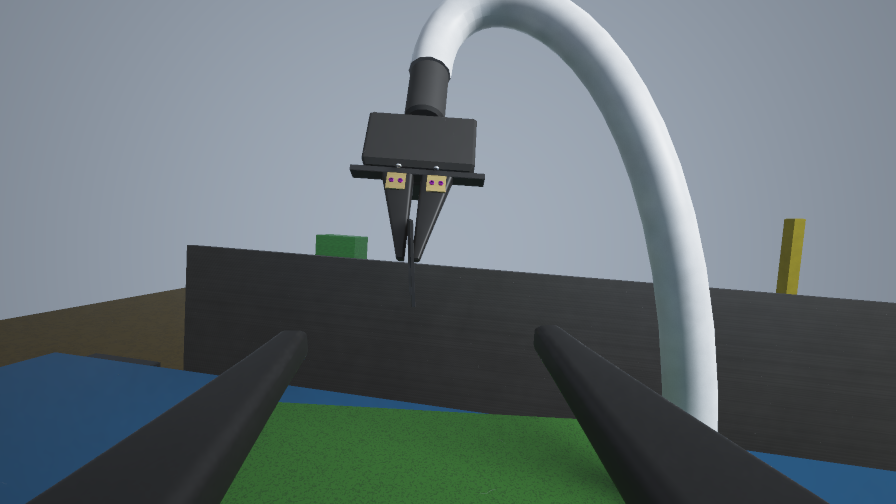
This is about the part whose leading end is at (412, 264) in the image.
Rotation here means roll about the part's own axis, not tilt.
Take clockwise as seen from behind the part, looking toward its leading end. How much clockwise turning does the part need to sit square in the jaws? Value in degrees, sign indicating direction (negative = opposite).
-5.1
